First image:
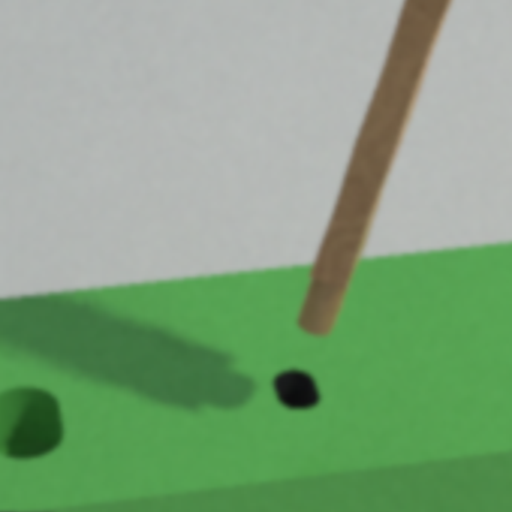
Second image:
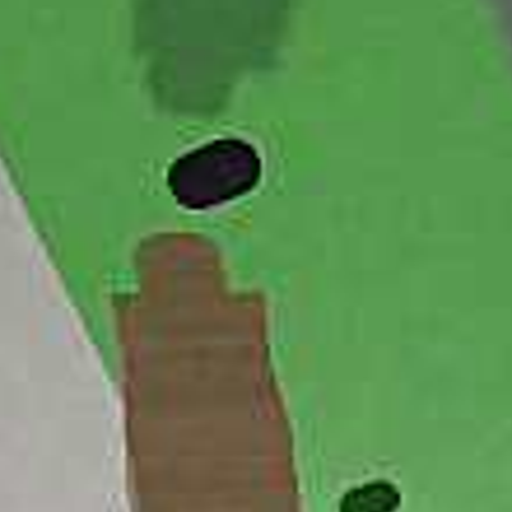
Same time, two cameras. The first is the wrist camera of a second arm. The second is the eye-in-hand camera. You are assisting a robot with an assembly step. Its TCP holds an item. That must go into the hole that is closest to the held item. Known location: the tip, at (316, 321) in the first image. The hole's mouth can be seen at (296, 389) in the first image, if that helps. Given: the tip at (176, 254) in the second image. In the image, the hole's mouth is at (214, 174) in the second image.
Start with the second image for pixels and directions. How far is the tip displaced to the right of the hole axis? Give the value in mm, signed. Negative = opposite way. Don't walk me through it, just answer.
-1.6
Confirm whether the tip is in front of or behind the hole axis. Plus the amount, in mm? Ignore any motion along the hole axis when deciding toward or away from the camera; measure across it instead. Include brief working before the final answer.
The second image: tip at (176, 254), hole at (214, 174)
The first image: tip at (316, 321), hole at (296, 389)
Let g be the gap along the axis, d the offset away from the second image's camera, and s the offset to the right in the second image
s ≈ -1.6 mm
In the second image it looks 6.1 mm out along the axis: 0.31 g + 0.95 d + 0.01 s = 6.1
In the first image it looks 7.1 mm out along the axis: 0.79 g - 0.23 d + 0.57 s = 7.1
Solving: g = 11.0 mm, d = 2.9 mm
=> Behind, 2.9 mm
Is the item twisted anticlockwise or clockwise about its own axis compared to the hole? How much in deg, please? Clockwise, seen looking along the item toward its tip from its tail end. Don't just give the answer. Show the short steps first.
Across its tip, its midline runs from (132, 255) to (220, 253)
Matched to the hole, that would run from (136, 271) to (216, 237)
So it's rolled about 26° clockwise
=> Clockwise, 26 degrees
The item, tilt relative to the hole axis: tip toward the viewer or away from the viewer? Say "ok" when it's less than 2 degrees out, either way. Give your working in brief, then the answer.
Tip at (176, 254)
20 mm back along its center line: (203, 428)
If it were straight, that would be at (155, 360)
The difference has a component of 64.0 px away from the viewer
At about 14.4 px/mm, that's 64.0 / 14.4 = 4.4 mm
Its tail end leans asin(4.4 / 20) = 13° that way, so its tip points toward the viewer
=> Toward
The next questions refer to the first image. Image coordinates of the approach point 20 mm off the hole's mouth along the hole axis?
(298, 235)
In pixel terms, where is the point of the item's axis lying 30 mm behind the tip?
(404, 69)
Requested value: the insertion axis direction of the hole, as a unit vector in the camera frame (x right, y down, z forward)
[0.01, 0.86, 0.50]
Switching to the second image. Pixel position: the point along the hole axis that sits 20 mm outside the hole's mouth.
(198, 265)
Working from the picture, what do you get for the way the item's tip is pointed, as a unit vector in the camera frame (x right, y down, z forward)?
[-0.13, -0.67, 0.73]
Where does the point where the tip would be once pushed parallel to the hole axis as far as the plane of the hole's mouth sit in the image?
(186, 205)
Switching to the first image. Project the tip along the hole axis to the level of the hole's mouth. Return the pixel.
(314, 404)
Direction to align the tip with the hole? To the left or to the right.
Left
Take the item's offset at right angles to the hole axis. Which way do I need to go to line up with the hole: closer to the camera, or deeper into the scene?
Deeper into the scene.
